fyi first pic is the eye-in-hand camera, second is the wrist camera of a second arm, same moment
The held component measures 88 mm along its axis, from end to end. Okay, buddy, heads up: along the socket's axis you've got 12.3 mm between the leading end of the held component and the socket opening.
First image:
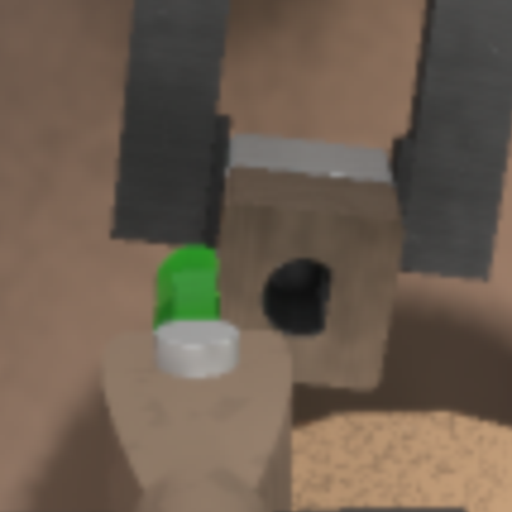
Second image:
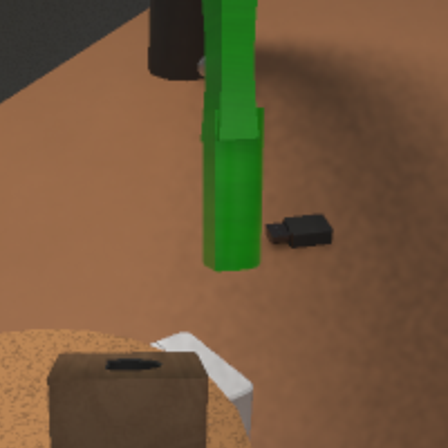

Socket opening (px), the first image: (302, 298)
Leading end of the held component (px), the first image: (194, 283)
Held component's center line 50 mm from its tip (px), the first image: (198, 465)
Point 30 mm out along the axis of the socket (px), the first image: (307, 406)
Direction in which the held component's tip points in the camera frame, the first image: [0.00, -0.44, 0.90]
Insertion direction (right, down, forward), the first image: [0.05, -0.49, 0.87]
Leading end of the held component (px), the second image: (227, 267)
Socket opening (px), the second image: (127, 364)
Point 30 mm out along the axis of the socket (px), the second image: (126, 106)
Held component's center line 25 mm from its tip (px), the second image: (229, 20)
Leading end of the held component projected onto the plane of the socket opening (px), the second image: (223, 370)
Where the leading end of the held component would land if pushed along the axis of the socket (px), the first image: (198, 245)
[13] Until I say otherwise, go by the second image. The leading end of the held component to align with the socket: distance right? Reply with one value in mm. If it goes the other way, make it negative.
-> -12.2
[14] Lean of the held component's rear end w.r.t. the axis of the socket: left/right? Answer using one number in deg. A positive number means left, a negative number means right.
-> 2
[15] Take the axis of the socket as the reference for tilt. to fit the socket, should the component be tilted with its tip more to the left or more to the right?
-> left
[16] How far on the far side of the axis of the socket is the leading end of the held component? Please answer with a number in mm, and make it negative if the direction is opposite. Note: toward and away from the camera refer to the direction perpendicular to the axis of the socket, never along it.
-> -3.9
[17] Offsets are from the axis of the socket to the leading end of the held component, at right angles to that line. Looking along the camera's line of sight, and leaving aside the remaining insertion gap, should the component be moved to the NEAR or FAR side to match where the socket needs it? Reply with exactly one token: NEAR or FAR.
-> FAR
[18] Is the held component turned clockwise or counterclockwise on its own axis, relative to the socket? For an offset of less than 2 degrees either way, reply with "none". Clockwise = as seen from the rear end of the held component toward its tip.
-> Counterclockwise
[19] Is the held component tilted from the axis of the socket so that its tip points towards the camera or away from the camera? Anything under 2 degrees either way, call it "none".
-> Away
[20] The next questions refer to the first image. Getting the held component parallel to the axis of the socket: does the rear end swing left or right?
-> Left
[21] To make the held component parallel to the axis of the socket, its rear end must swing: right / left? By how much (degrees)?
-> Left, 3 degrees
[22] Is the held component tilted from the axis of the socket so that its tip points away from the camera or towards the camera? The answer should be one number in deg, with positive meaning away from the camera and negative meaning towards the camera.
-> 3
